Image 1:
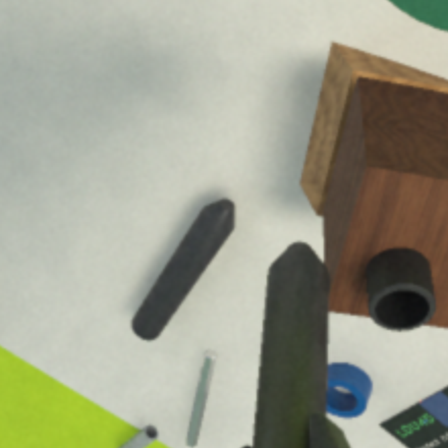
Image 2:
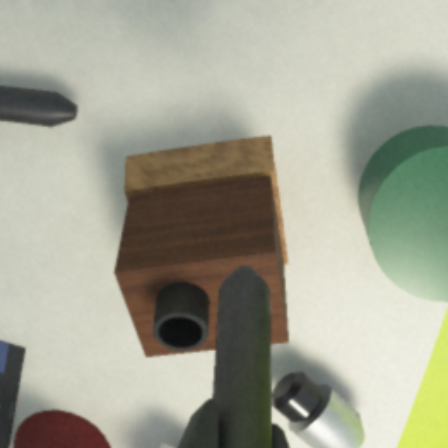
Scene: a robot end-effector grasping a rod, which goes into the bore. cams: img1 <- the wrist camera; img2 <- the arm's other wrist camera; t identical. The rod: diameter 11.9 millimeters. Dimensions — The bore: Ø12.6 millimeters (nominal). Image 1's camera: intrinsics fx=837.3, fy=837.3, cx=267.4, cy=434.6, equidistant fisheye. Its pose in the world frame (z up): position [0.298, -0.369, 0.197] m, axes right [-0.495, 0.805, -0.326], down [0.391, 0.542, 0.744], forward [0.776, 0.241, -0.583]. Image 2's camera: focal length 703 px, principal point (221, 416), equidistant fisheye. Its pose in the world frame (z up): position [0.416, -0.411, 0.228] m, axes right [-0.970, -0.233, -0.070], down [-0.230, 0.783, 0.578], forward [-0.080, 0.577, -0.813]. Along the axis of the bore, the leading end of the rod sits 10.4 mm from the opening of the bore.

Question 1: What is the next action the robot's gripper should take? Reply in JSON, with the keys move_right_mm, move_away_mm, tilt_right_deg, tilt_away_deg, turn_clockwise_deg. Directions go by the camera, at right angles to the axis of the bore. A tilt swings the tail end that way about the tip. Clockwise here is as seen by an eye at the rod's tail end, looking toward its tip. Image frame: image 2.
{"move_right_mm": -15.9, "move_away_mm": 31.9, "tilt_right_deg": 1, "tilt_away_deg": 1, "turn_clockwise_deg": 0}
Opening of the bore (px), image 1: (402, 309)
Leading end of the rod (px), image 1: (299, 251)
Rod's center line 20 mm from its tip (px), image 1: (295, 325)
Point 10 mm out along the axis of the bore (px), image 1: (405, 342)
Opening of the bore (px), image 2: (180, 332)
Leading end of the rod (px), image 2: (244, 273)
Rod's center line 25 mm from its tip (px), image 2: (243, 348)
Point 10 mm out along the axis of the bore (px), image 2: (178, 359)
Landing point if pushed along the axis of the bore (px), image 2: (244, 246)
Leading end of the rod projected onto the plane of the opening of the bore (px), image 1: (299, 217)

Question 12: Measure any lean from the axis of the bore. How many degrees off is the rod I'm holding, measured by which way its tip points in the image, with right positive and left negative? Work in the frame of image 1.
1.8°
